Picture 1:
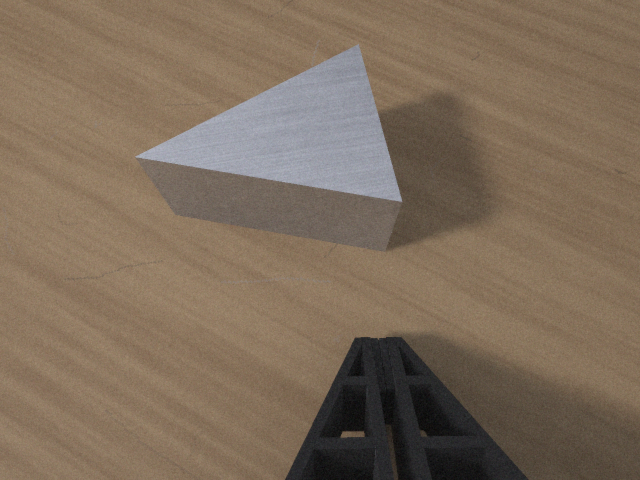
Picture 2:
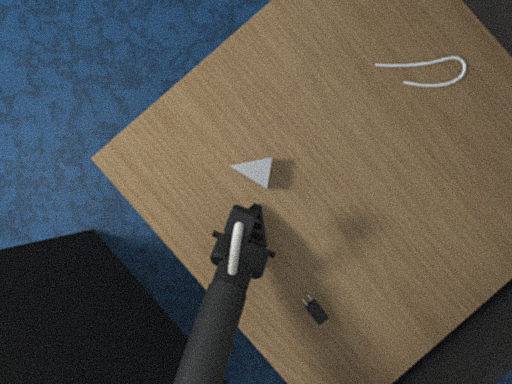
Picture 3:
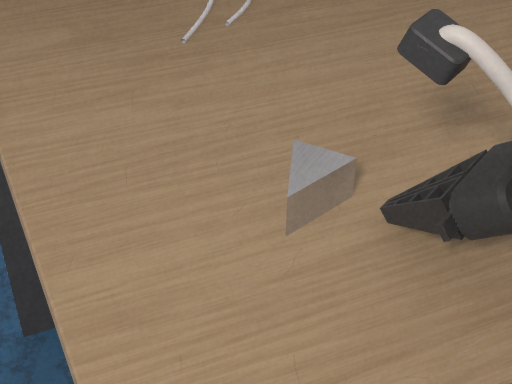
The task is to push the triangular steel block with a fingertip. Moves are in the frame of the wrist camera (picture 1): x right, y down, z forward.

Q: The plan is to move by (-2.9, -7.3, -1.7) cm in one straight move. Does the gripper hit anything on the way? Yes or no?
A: Yes

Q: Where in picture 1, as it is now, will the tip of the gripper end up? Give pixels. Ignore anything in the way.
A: (282, 113)

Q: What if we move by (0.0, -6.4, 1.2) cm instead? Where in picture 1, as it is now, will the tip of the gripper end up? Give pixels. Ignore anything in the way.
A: (372, 160)
